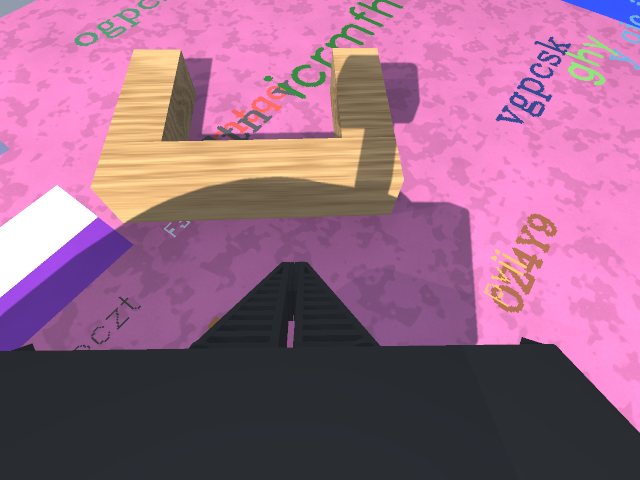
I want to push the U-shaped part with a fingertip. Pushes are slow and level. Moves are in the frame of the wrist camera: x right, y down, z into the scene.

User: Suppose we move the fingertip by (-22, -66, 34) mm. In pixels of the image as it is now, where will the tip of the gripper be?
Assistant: (254, 131)

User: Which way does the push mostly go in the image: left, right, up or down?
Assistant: up

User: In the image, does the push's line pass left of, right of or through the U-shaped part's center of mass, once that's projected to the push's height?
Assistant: Through it

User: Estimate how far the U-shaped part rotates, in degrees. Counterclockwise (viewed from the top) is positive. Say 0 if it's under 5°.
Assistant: 0
